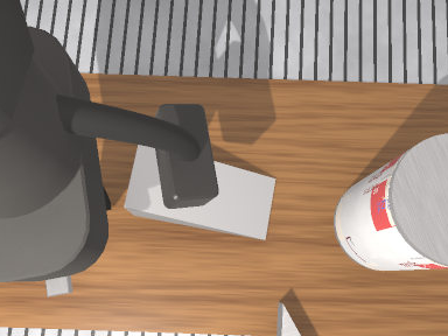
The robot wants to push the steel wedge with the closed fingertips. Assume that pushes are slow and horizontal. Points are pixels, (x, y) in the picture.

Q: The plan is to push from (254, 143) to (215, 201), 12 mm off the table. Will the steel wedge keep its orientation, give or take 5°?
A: No.
